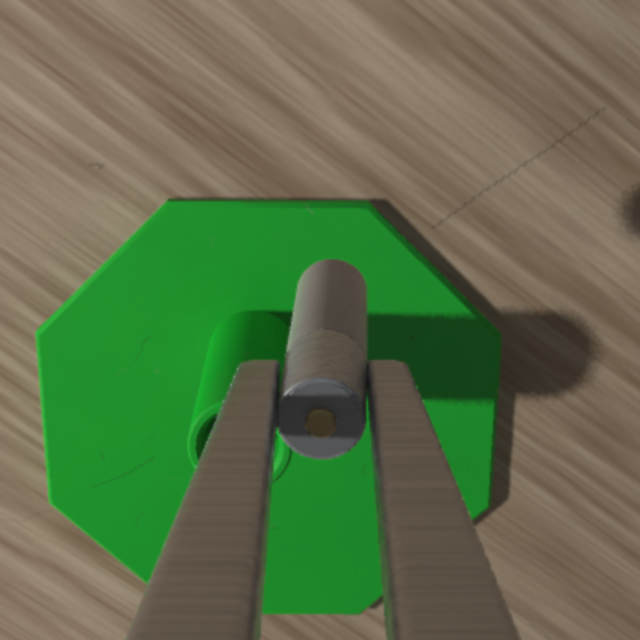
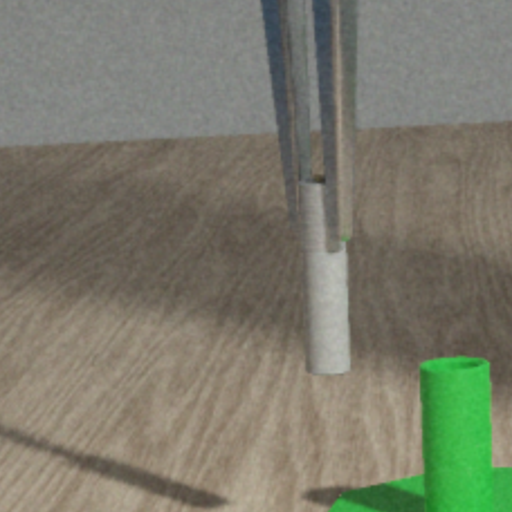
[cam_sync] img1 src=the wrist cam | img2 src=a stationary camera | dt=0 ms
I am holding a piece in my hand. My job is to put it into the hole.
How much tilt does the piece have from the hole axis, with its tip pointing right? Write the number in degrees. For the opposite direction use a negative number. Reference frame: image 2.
-1

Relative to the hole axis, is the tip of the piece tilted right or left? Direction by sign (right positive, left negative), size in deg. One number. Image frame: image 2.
-1

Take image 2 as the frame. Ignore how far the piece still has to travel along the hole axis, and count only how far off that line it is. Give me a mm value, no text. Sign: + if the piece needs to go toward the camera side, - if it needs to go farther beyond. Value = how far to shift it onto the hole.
-3.4

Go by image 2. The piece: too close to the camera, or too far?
Too close

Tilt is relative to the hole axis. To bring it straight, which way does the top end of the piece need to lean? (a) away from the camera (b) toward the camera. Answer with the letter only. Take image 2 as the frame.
a

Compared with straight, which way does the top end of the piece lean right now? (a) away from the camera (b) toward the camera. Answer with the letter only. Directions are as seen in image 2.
b
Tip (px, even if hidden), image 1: (332, 291)
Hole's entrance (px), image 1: (239, 447)
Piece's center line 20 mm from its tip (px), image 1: (327, 341)
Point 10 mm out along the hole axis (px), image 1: (235, 478)
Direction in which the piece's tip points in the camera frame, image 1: [0.04, -0.34, 0.94]
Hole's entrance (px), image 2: (454, 363)
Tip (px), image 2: (327, 371)
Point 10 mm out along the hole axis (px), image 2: (452, 321)
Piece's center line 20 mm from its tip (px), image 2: (324, 286)
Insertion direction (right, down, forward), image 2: [0.05, 0.94, 0.35]
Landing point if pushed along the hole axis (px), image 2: (327, 372)
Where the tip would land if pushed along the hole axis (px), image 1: (332, 290)

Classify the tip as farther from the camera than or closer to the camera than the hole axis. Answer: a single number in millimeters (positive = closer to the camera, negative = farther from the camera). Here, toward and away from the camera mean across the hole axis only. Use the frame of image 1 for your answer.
27.3

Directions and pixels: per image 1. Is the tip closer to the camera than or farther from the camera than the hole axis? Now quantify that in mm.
27.3 mm closer
